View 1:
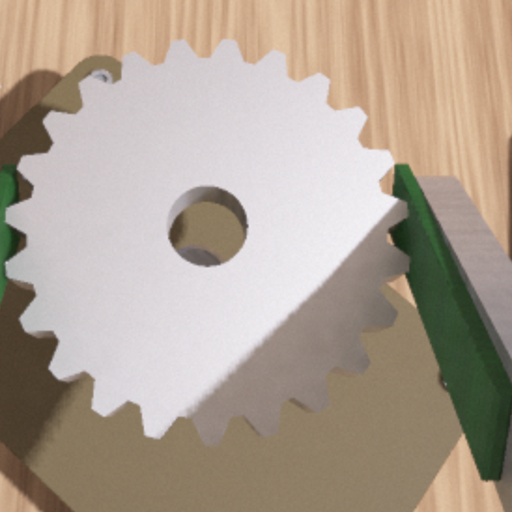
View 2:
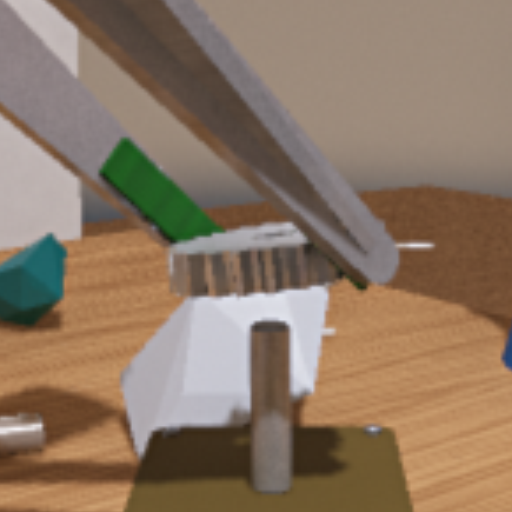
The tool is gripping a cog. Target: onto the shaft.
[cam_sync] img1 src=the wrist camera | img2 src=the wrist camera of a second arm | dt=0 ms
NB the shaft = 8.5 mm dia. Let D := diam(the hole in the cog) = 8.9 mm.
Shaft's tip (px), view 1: [197, 277]
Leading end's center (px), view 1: [206, 239]
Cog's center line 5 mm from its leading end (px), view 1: [206, 231]
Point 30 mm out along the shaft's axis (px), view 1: [236, 214]
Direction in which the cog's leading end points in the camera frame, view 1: [0.00, 0.36, 0.93]
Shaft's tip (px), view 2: [270, 324]
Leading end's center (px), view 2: [279, 276]
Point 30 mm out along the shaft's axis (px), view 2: [270, 175]
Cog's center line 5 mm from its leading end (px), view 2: [276, 251]
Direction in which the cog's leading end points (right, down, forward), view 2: [0.10, 0.96, 0.28]
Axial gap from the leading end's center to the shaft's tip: 0.0095 m
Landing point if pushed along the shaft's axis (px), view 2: [279, 322]
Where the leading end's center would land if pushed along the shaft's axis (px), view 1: [196, 257]

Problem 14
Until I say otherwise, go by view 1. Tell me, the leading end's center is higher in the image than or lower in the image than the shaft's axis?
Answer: Higher

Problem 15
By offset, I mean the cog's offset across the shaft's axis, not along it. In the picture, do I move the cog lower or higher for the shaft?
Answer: Move it lower in the picture.

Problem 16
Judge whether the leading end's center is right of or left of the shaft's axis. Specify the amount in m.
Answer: Left, 0.0001 m

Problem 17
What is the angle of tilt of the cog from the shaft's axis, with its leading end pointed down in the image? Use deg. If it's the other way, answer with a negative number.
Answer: -3.5

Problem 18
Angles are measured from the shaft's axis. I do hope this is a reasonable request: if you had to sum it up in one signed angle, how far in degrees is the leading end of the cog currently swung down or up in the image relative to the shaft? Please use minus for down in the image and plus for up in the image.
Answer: +3.5°

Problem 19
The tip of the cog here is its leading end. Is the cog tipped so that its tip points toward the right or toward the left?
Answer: Its tip points toward the right.

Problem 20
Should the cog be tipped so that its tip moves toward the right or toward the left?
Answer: Its tip should move toward the left.

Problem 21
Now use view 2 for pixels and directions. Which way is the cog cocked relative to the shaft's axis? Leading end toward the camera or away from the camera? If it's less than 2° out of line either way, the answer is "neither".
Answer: Toward

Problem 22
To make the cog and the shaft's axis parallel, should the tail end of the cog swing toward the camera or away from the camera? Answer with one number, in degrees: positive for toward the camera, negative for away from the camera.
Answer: 3.1
